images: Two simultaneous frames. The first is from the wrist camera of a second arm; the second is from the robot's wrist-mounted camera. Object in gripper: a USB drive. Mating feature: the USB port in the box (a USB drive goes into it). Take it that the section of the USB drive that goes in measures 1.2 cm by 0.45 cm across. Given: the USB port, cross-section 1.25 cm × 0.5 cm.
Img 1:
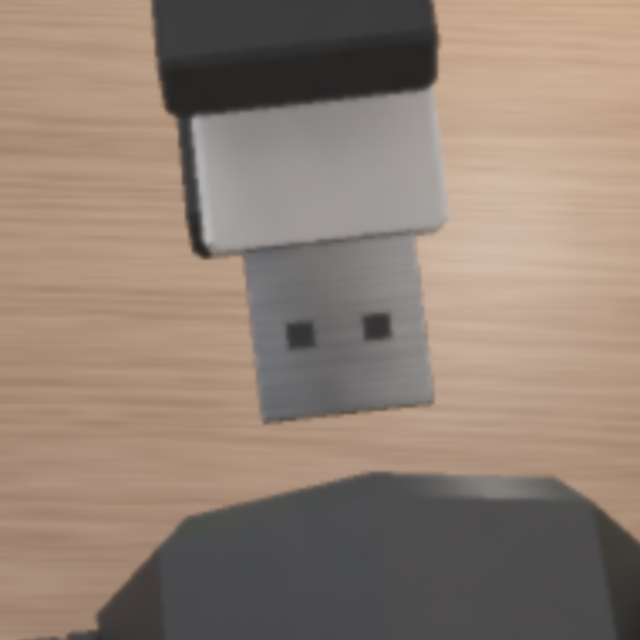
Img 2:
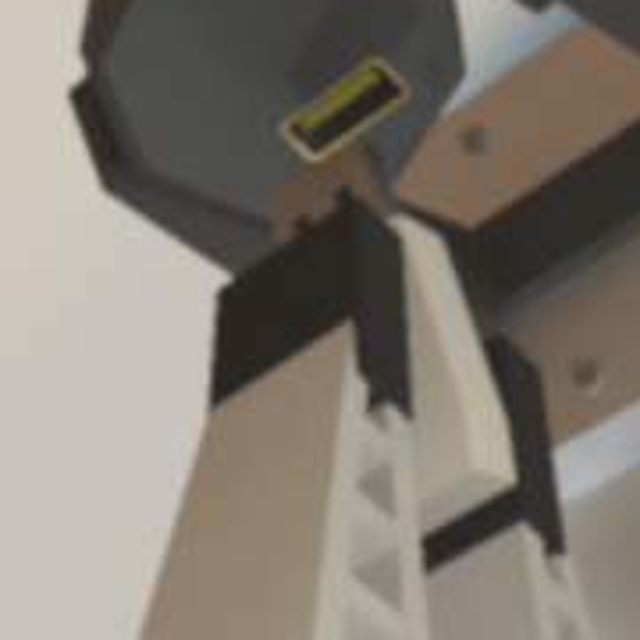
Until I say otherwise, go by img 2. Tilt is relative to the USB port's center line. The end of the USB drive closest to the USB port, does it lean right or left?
It leans left.

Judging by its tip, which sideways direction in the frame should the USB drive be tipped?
Right

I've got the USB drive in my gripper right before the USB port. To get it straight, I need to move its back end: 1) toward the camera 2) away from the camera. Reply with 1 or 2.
1

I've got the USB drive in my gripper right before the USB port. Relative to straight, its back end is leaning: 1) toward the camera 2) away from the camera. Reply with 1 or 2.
2

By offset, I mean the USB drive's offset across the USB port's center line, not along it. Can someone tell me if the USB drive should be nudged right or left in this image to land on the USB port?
It should be nudged right.

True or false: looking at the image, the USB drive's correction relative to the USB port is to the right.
True

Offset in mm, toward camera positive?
-2.5 mm

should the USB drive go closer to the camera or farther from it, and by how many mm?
closer to the camera, 2.5 mm

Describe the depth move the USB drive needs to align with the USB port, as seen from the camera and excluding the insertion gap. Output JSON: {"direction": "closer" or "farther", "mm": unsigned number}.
{"direction": "closer", "mm": 2.5}
